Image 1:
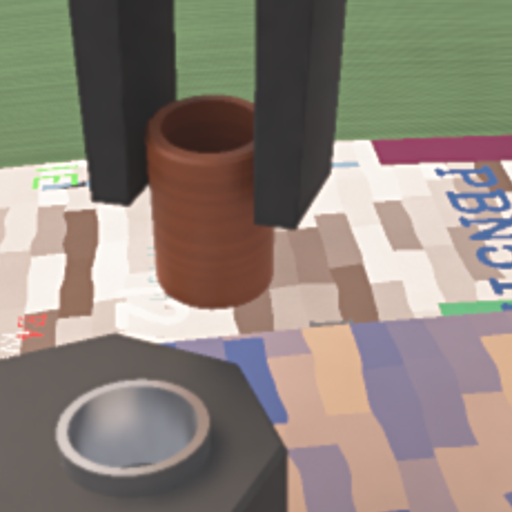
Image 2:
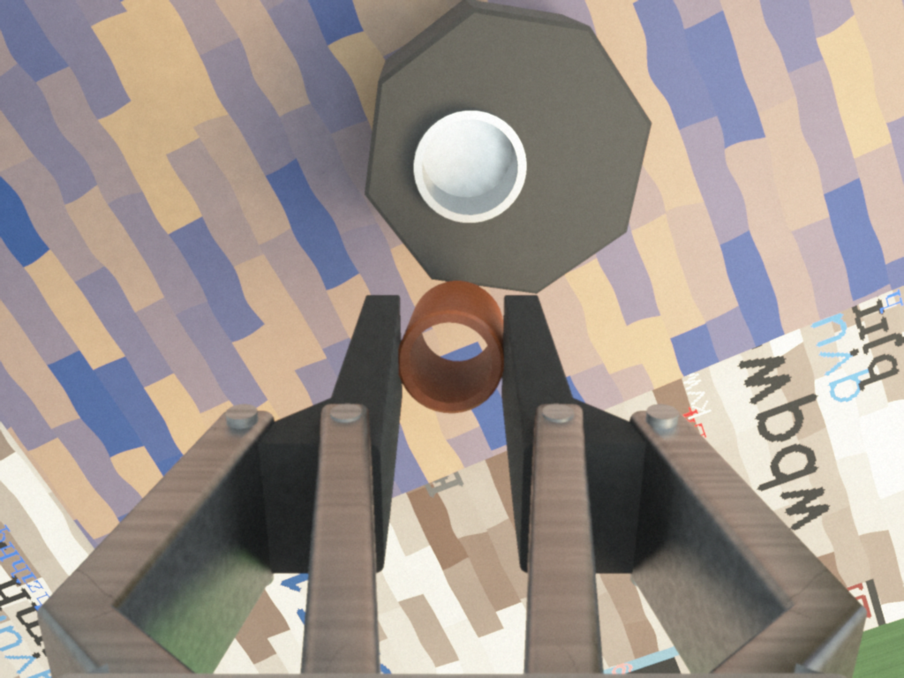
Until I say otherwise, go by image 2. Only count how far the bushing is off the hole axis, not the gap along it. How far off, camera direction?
32.4 mm too far from the camera.
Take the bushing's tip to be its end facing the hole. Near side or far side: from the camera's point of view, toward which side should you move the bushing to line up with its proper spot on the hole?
Near side
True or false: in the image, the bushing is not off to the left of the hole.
False
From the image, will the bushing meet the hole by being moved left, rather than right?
No
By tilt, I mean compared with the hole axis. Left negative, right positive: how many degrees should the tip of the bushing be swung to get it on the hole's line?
-3°
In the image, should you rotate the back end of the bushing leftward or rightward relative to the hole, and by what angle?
Rightward, 3°
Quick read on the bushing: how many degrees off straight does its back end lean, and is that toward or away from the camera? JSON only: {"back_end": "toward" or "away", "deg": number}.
{"back_end": "toward", "deg": 9}
